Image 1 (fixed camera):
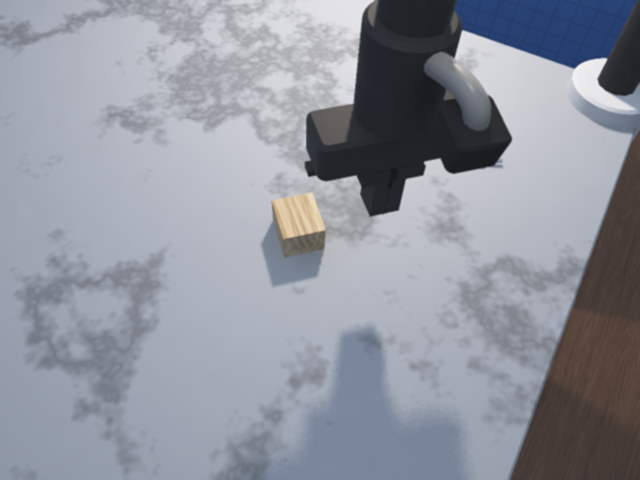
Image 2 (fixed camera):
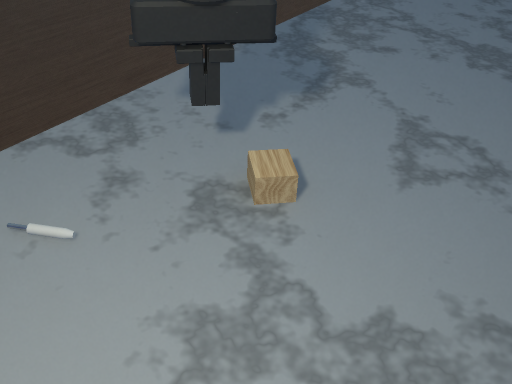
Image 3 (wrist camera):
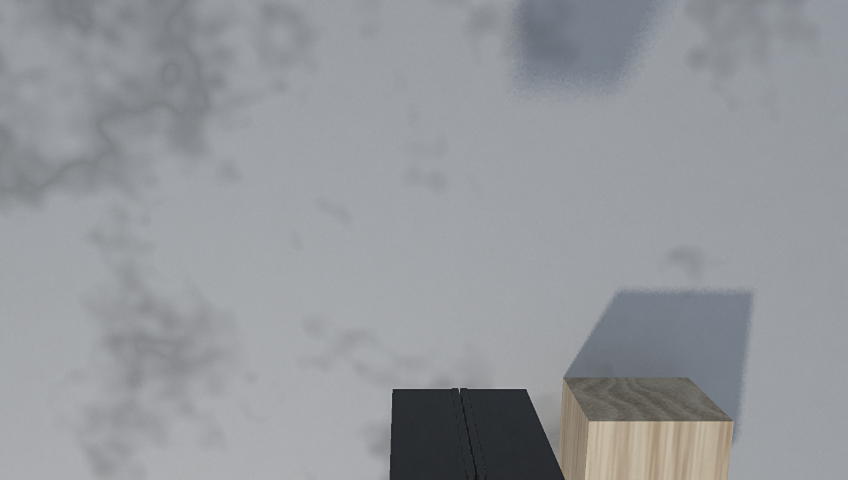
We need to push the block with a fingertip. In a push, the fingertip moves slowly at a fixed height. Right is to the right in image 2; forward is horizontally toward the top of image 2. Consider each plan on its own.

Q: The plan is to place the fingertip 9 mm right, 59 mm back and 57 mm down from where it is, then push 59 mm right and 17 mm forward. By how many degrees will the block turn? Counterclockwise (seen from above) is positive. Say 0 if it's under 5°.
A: 42

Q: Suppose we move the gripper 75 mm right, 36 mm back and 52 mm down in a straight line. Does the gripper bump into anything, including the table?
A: Yes

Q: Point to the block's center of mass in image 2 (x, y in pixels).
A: (271, 176)

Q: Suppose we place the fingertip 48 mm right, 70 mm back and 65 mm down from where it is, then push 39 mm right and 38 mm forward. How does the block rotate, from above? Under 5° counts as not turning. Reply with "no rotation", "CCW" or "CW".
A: CCW

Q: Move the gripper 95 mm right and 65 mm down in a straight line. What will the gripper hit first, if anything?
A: The block

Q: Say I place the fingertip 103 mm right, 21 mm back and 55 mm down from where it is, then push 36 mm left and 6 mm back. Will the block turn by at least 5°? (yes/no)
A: no

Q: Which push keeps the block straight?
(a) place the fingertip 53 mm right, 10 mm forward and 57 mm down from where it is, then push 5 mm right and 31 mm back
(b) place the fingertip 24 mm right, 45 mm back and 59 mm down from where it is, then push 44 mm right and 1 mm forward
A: (a)
